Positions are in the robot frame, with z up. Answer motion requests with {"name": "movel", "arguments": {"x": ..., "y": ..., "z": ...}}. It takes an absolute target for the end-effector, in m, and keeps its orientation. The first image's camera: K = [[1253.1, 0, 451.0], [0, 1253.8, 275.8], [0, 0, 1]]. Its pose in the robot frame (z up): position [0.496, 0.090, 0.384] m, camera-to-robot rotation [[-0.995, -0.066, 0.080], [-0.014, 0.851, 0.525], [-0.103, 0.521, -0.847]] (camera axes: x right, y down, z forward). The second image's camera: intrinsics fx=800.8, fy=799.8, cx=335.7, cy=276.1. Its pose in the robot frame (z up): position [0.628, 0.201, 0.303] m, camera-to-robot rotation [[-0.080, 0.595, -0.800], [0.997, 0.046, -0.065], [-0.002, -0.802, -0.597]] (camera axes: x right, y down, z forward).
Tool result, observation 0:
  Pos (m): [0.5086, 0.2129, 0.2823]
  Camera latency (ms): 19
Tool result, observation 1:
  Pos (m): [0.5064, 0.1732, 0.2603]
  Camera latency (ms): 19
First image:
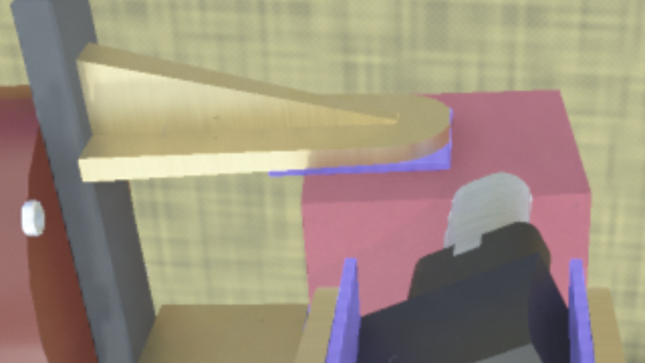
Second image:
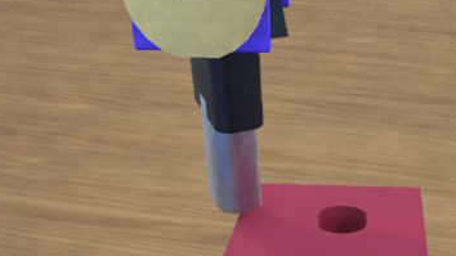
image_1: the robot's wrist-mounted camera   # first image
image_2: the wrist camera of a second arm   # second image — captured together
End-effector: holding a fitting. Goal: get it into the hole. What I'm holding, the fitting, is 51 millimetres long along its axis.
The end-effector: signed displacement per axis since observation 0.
[-0.0022, -0.0397, -0.0220]
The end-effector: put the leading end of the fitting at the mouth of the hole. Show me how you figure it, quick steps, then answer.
Now at [0.5064, 0.1732, 0.2603]
Move by [0.0018, 0.0194, -0.0024]
x: 0.5064 + 0.0018 = 0.5082
y: 0.1732 + 0.0194 = 0.1926
z: 0.2603 - 0.0024 = 0.2579
Final answer: {"name": "movel", "arguments": {"x": 0.5082, "y": 0.1926, "z": 0.2579}}
